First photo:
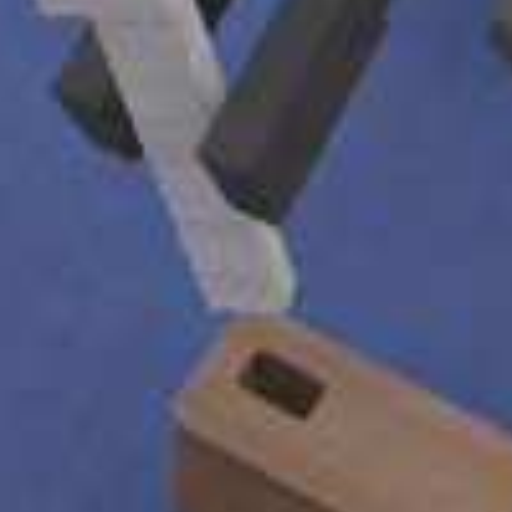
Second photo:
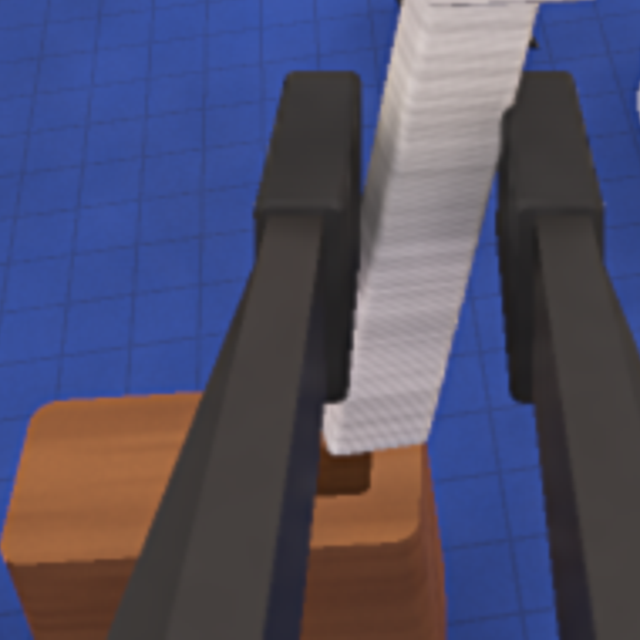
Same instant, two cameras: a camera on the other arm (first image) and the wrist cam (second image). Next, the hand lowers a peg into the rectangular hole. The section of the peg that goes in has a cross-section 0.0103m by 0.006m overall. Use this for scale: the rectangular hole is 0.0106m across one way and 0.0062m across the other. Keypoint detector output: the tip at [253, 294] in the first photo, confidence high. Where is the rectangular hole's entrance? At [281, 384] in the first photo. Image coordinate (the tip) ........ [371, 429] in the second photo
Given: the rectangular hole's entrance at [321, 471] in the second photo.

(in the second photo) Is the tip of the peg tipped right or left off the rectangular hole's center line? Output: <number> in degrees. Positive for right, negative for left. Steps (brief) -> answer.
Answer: Tip at [371, 429]
50 mm back along its center line: [465, 22]
If it were straight, that would be at [305, 38]
The difference has a component of 161.4 px right
At about 11.87 px/mm, that's 161.4 / 11.87 = 13.6 mm
Its upper end leans asin(13.6 / 50) = 16° that way, so its tip points left
Answer: -16
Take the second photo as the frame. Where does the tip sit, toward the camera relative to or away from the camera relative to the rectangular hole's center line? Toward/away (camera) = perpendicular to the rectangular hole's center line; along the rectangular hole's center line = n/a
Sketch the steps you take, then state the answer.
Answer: The second photo: tip at [371, 429], rectangular hole at [321, 471]
The first photo: tip at [253, 294], rectangular hole at [281, 384]
Let g be the gap along the axis, d the offset away from the second photo's camera, and s the offset to the right in the second photo
s ≈ 5.8 mm
In the second photo it looks 2.6 mm out along the axis: 0.61 g + 0.79 d - 0.02 s = 2.6
In the first photo it looks 10.5 mm out along the axis: 0.5 g - 0.83 d + 0.25 s = 10.5
Solving: g = 10.4 mm, d = -4.6 mm
Answer: toward
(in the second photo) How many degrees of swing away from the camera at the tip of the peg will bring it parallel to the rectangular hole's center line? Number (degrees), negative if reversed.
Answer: 0
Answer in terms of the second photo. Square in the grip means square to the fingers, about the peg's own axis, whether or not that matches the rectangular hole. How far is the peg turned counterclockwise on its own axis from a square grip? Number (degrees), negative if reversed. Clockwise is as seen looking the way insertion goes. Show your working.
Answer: Across its tip, its midline runs from [328, 436] to [413, 423]
Square in the fingers, that would run from [326, 424] to [416, 435]
So it's rolled about 18° counterclockwise
Answer: 18
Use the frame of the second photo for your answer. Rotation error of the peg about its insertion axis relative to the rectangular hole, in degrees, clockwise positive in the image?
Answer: -18
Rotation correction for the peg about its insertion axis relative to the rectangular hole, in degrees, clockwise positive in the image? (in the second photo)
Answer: +18
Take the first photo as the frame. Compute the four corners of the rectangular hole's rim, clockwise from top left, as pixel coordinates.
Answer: [258, 346], [330, 385], [305, 423], [232, 383]
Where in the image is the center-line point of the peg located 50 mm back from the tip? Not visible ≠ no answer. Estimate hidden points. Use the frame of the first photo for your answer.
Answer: [145, 15]
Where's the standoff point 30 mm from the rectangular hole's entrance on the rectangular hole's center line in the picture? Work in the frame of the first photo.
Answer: [289, 249]
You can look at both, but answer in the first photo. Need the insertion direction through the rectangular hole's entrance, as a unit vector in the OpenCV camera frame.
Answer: [-0.04, 0.70, 0.71]
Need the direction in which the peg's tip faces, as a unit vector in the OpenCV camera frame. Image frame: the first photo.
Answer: [0.22, 0.74, 0.63]
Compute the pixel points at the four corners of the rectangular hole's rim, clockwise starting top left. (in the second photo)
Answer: [273, 449], [372, 443], [370, 493], [268, 500]
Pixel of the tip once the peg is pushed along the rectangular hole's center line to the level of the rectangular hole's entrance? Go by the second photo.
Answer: [382, 496]
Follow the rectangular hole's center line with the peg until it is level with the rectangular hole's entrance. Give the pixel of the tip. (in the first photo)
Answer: [251, 339]
